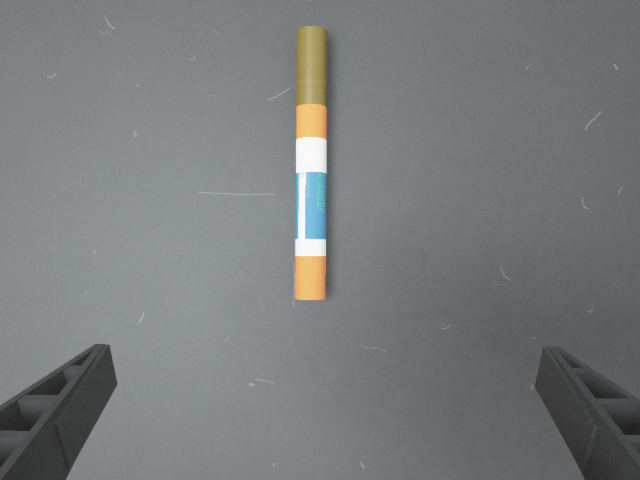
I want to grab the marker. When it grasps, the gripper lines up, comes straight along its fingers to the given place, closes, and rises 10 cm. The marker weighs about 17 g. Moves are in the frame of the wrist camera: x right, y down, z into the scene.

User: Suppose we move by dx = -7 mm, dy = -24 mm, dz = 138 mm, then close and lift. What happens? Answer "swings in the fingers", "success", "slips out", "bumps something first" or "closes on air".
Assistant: success

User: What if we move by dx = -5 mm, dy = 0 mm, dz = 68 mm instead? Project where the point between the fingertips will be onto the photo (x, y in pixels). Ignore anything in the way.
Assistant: [309, 322]

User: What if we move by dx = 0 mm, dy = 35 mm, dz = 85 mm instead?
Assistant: [323, 398]

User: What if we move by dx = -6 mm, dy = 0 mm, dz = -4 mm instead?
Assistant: [299, 367]

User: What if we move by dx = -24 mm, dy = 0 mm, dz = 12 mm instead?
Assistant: [237, 354]
